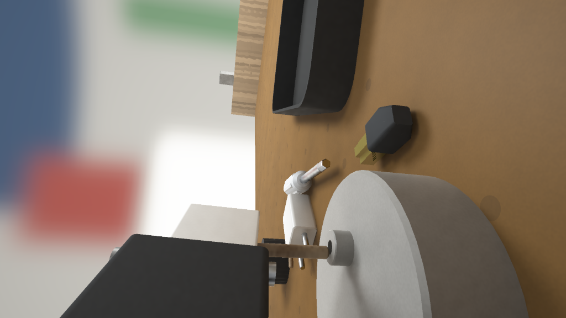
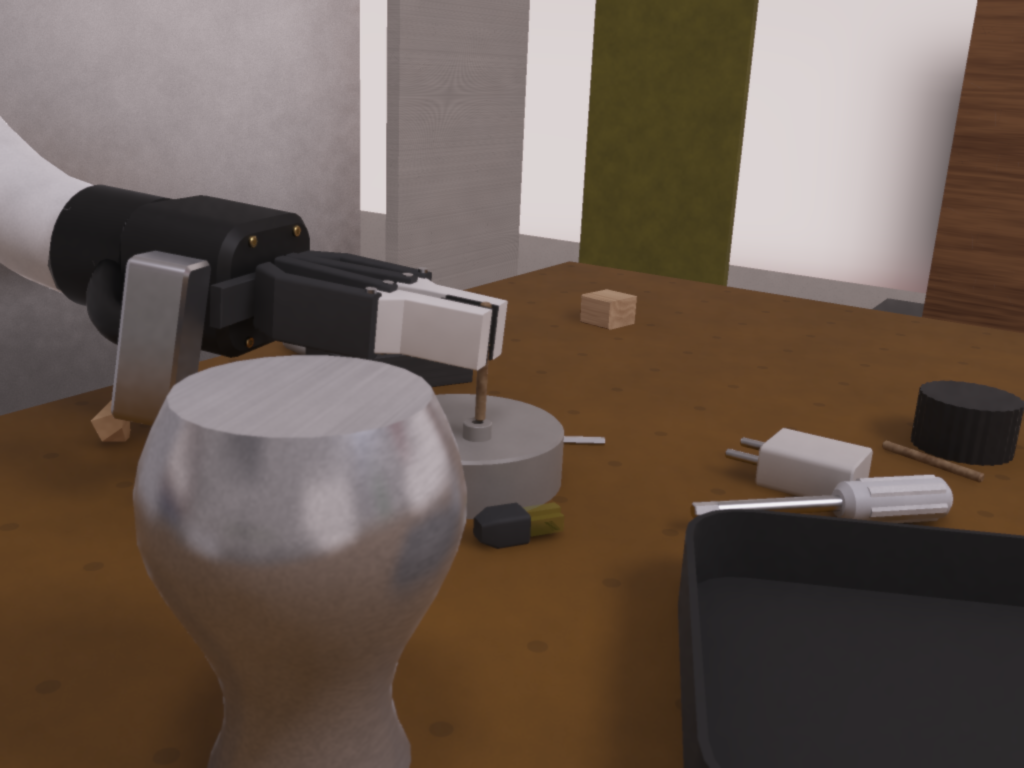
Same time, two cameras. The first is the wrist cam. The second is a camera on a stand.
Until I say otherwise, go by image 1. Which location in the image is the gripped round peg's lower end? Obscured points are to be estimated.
(328, 252)
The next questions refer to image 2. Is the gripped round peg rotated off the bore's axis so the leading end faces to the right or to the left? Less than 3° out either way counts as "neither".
neither
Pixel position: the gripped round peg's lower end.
(479, 420)
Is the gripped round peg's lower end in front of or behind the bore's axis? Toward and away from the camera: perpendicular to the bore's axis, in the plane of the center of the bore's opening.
behind
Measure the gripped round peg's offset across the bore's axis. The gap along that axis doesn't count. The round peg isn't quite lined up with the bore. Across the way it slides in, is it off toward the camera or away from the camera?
away
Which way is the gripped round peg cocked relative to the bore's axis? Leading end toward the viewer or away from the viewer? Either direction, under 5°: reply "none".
none
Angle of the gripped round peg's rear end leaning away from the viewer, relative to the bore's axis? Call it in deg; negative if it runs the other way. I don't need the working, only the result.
1
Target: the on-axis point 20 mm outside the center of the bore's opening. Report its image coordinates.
(479, 377)
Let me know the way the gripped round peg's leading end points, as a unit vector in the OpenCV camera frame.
[-0.06, 0.95, 0.29]
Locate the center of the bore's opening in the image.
(477, 422)
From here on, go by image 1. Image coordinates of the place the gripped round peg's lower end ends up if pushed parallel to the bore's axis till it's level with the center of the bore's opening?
(328, 252)
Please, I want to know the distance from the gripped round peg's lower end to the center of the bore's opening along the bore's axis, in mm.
0.2 mm
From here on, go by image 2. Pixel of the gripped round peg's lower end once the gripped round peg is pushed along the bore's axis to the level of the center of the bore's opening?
(479, 420)
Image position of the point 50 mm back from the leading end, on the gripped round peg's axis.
(485, 305)
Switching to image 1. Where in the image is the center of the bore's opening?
(329, 247)
